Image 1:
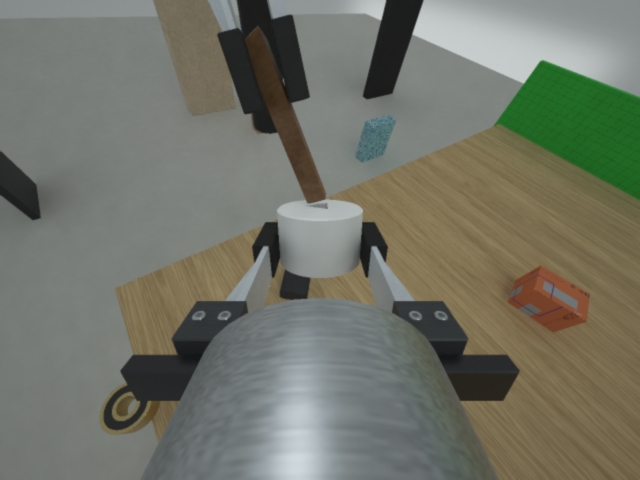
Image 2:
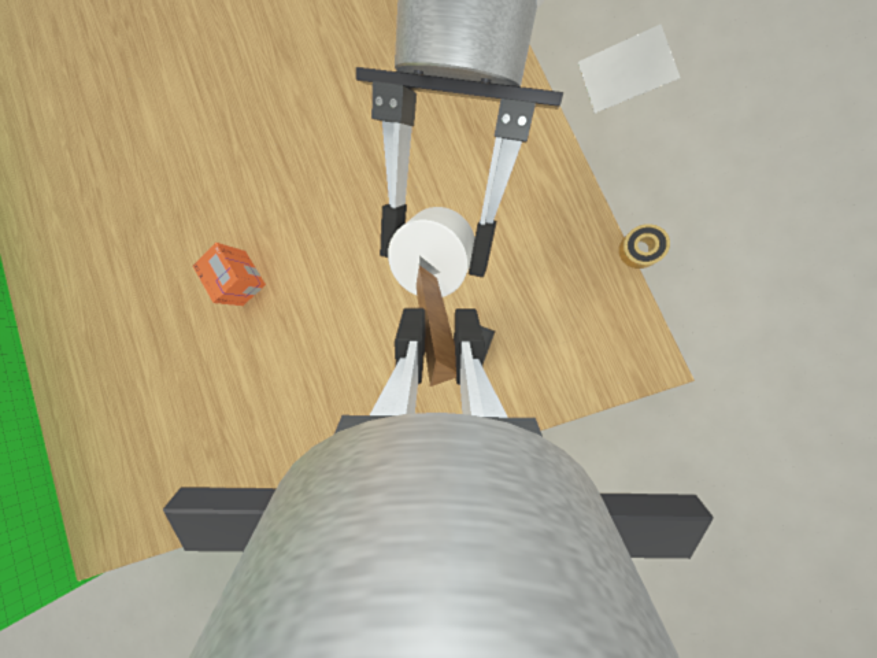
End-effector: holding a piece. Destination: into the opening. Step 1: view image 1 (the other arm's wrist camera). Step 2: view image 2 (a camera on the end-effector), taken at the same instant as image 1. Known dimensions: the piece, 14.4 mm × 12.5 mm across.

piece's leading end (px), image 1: (320, 199)
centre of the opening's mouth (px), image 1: (319, 205)
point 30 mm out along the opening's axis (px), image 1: (319, 153)
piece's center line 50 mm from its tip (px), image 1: (286, 115)
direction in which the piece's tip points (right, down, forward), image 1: [0.37, 0.87, 0.33]
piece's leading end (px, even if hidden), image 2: (423, 275)
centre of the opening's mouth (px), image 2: (426, 269)
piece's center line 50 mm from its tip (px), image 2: (432, 321)
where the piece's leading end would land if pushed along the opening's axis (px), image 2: (425, 273)
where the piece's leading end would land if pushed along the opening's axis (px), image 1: (320, 204)
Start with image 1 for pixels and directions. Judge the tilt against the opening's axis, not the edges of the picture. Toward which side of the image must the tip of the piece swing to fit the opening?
Left
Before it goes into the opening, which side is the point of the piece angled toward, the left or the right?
It's angled toward the right.
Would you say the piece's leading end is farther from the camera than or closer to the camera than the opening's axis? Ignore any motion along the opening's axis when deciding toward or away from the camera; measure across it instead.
farther
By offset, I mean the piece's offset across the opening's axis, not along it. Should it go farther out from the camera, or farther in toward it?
Farther in toward the camera, 3.0 mm.
